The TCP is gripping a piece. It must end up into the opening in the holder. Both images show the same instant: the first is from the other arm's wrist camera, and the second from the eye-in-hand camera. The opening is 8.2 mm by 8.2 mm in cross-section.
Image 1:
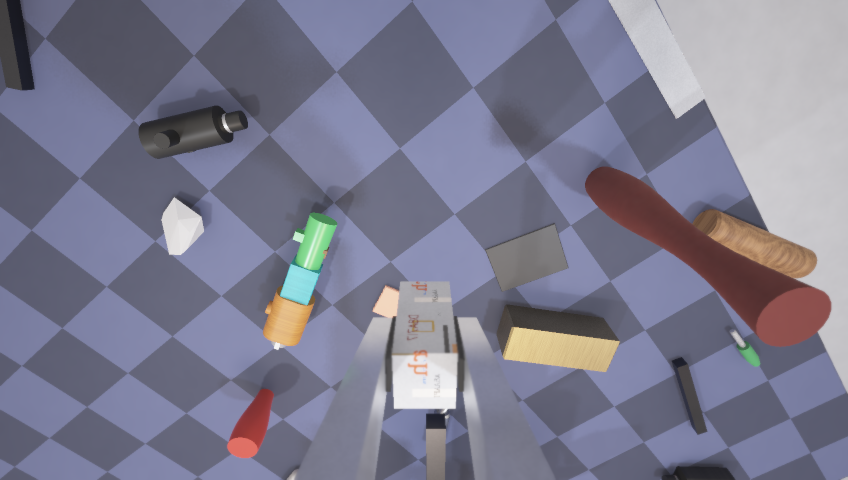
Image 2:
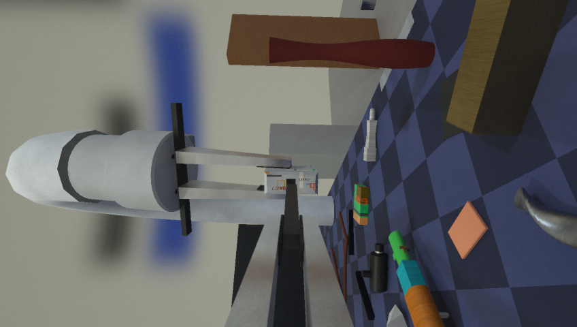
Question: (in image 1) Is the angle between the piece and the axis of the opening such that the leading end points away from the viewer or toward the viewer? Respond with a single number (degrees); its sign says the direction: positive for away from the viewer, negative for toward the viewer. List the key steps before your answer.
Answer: Leading end at [435, 421]
30 mm back along its center line: [435, 472]
If it were straight, that would be at [435, 472]
The difference has a component of 0.3 px away from the viewer
At about 2.1 px/mm, that's 0.3 / 2.1 = 0.1 mm
Its back end leans asin(0.1 / 30) = 0° that way
Answer: 0
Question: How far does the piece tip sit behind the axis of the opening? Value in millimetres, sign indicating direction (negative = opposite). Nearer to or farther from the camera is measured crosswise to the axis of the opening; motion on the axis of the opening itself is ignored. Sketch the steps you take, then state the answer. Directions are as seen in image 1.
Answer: Image 1: leading end at [435, 421], opening at [425, 367]
Image 2: leading end at [291, 189], opening at [290, 183]
Let g be the gap along the axis, d the offset away from image 1's camera, and s the offset to the right in image 1
s ≈ 4.1 mm
In image 1 it looks 20.8 mm out along the axis: 0.77 g - 0.64 d + 0.01 s = 20.8
In image 2 it looks 0.6 mm across the axis (right is positive): 1.0 d - 0.04 s = 0.6
Solving: g = 27.6 mm, d = 0.8 mm
Answer: 0.8
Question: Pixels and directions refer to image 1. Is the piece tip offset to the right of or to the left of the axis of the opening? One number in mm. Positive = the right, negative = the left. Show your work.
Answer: Leading end at [435, 421], opening at [425, 367]
Gap along the axis ≈ 27.8 mm
Pushed straight in, it lands at [436, 366]
Its miss has a component of 10.8 px to the right
Scale that way ≈ 2.65 px/mm
Offset = 10.8 / 2.65 = 4.1 mm
Answer: 4.1
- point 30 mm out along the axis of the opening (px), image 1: [425, 426]
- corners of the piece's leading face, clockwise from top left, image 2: [286, 184], [296, 184], [296, 194], [286, 194]
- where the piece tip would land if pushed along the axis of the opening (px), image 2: [291, 178]
